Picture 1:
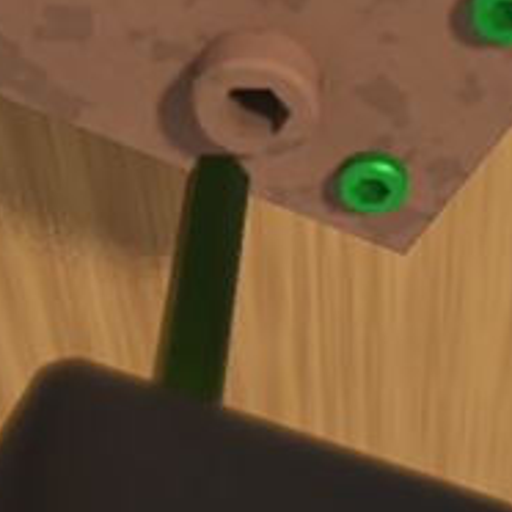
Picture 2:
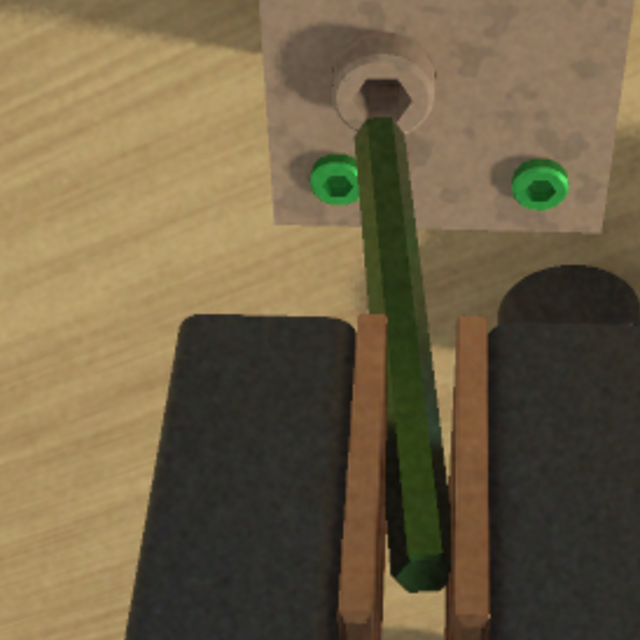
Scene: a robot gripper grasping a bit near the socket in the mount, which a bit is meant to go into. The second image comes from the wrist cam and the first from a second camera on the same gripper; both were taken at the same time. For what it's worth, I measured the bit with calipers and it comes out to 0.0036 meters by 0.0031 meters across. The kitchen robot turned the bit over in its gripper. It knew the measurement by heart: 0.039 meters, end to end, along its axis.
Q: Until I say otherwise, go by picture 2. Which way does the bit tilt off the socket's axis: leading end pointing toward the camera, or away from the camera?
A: away
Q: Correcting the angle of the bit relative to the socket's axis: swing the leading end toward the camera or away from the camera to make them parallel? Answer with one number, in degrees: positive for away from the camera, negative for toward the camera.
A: -3
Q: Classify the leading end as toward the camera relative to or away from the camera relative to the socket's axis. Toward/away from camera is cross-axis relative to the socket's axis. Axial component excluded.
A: toward
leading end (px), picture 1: (219, 174)
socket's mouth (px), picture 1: (253, 113)
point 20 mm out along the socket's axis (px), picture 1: (225, 376)
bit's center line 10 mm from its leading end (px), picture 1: (201, 292)
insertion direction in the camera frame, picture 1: [0.01, -0.77, 0.63]
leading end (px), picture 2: (379, 134)
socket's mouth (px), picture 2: (382, 100)
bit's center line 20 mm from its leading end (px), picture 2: (399, 325)
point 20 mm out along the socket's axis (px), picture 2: (371, 288)
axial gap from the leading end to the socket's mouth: 6.1 mm
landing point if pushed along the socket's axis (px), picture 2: (382, 81)
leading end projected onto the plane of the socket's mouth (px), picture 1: (228, 102)
